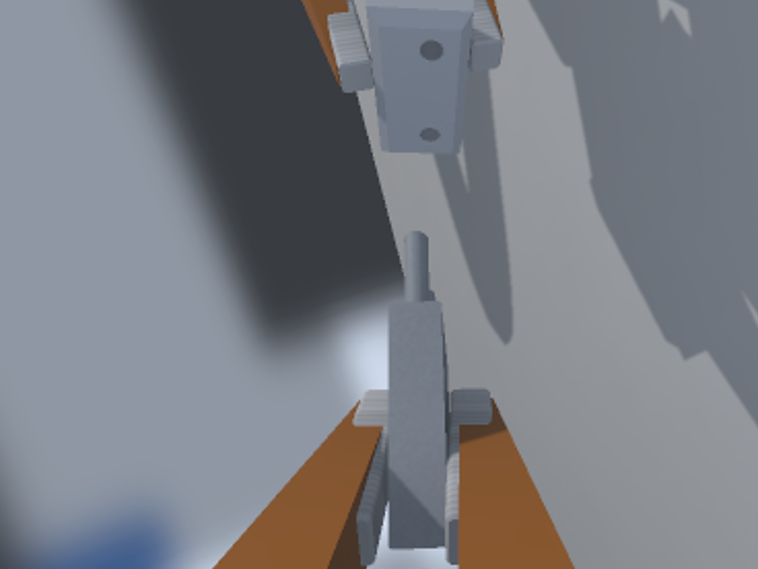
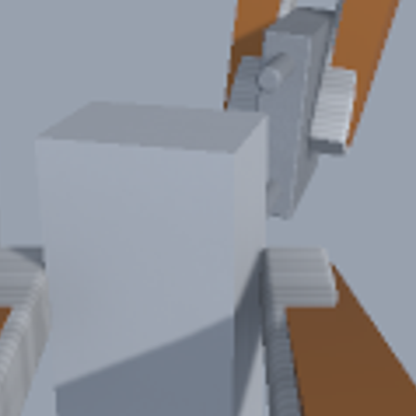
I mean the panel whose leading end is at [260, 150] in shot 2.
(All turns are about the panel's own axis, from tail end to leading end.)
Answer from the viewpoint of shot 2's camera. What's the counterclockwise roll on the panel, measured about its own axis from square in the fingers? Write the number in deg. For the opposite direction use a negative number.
0
